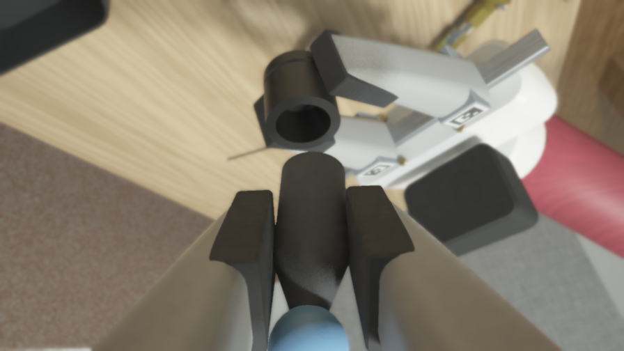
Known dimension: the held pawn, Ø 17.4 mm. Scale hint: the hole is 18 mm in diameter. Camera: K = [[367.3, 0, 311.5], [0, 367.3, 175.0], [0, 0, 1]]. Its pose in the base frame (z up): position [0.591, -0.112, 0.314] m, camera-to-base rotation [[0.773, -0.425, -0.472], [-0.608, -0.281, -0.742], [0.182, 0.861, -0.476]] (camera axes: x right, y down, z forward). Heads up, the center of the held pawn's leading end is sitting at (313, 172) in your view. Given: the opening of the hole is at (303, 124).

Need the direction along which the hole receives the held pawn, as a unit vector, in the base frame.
[-0.02, -0.13, -0.99]
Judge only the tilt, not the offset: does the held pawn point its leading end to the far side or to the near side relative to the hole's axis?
Far side
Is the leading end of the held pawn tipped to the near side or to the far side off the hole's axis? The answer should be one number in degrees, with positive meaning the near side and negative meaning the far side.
-7
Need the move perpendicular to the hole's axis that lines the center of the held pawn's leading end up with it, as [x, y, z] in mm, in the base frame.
[-4.1, -4.2, 0.6]
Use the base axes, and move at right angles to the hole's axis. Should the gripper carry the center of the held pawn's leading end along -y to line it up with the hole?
Yes
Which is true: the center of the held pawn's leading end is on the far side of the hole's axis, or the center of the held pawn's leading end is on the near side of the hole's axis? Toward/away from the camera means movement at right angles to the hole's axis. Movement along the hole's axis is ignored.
Near side
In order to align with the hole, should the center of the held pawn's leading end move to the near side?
No
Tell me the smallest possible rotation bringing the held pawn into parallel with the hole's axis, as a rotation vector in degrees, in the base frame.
[10, 2, 0]
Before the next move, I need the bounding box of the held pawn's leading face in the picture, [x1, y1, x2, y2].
[283, 151, 343, 191]
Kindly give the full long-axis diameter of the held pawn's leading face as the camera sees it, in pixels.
60 px
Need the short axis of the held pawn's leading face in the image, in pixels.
40 px
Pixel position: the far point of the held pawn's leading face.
(315, 191)
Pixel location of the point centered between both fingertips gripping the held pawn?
(310, 224)
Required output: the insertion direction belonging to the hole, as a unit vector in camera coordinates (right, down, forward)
[-0.11, -0.81, 0.58]
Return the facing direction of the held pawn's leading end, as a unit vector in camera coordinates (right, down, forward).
[0.02, -0.75, 0.66]
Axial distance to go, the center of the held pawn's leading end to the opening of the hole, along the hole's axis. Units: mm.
24 mm
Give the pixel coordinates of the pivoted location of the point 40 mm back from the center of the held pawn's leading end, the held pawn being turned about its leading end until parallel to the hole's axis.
(335, 325)
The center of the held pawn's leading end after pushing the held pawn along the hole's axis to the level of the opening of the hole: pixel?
(304, 111)
